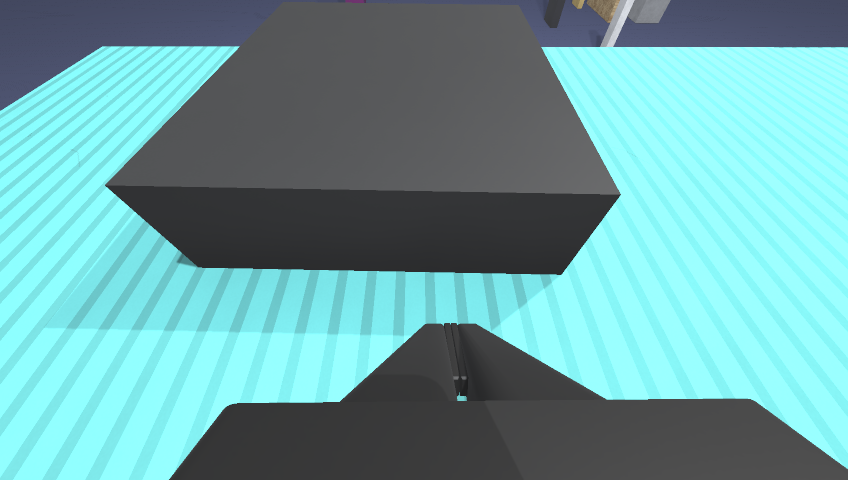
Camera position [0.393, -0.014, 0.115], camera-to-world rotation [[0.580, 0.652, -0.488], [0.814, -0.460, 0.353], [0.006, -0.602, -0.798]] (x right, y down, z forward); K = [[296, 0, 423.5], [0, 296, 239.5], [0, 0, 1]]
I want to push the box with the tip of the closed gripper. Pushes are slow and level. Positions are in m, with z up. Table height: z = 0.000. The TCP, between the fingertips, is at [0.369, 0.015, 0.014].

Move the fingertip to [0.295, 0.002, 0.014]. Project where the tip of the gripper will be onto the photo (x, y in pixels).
[325, 216]

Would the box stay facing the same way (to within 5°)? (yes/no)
no

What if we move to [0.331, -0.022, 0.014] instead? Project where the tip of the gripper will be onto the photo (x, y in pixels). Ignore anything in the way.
[305, 305]

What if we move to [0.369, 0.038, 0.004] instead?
[492, 307]
